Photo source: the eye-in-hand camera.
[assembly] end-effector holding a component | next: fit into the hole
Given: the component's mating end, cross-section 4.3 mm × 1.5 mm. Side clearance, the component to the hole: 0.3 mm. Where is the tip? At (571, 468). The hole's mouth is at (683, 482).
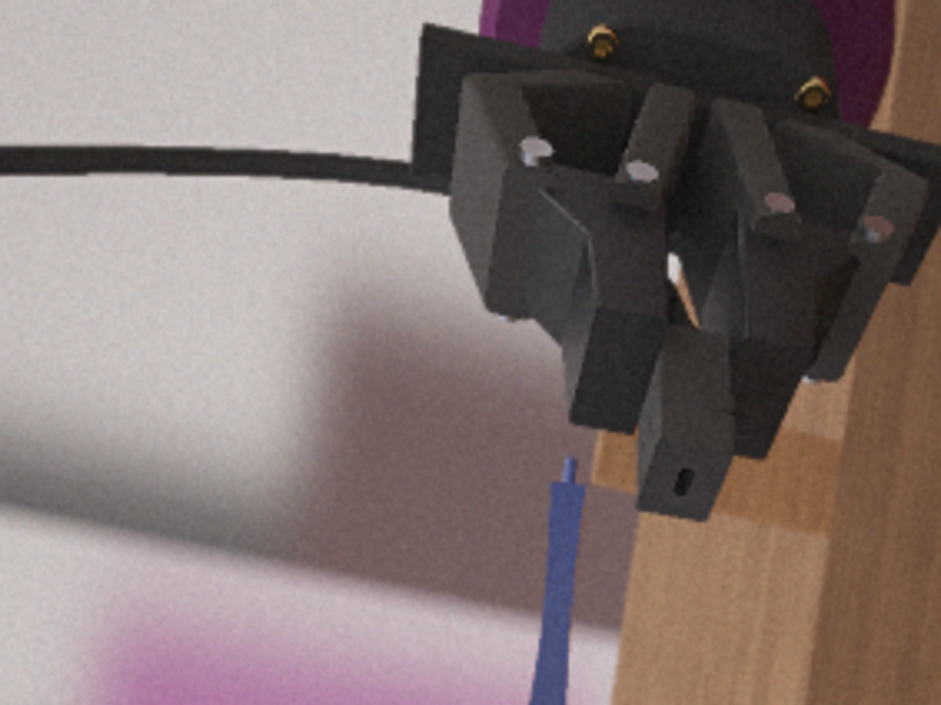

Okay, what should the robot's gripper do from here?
Tilt the component's back end 2° nearer to the camera, pivoting on its tip. Roll it 11° clockwise, as seen from its back end. Shift the component 14.4 mm to the right and 6.4 mm further from the camera. Then push it straight in.

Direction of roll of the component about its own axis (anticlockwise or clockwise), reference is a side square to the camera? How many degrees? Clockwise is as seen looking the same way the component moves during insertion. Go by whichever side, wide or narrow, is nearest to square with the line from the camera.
Unclear from this view: somewhere between 2° clockwise and 30° anticlockwise. A closer look or another angle would help.
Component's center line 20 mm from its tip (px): (559, 594)
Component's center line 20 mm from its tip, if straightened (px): (562, 590)
